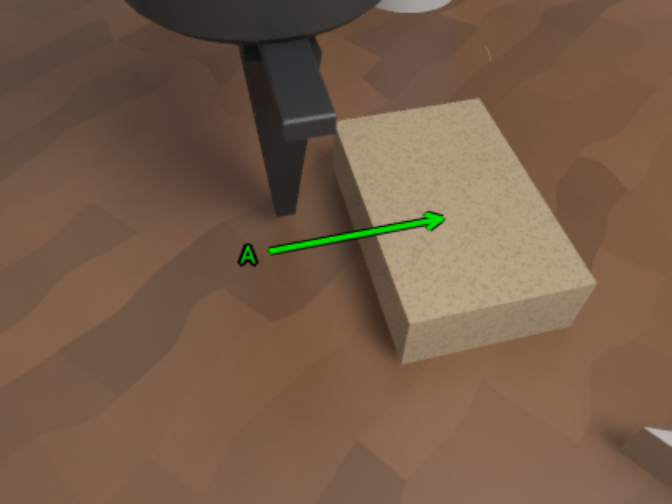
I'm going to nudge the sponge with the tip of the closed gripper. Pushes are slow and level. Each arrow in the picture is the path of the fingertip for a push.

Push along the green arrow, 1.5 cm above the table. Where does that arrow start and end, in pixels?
From (271, 251) to (440, 218)

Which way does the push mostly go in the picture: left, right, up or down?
right

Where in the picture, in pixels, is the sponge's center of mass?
(444, 217)

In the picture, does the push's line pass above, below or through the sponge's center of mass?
Through it

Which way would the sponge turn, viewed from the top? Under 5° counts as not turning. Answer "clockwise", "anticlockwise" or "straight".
straight
